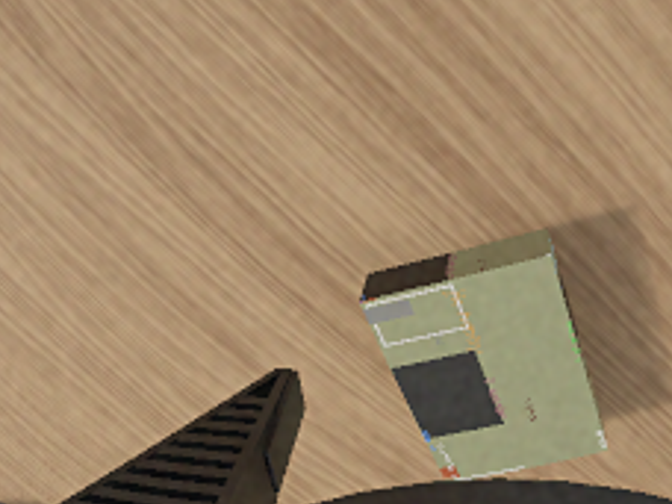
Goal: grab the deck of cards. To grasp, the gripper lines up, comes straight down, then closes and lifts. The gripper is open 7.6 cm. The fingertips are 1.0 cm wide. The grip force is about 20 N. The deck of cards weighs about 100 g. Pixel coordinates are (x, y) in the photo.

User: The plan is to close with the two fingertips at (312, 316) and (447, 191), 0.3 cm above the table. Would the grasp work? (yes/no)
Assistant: no
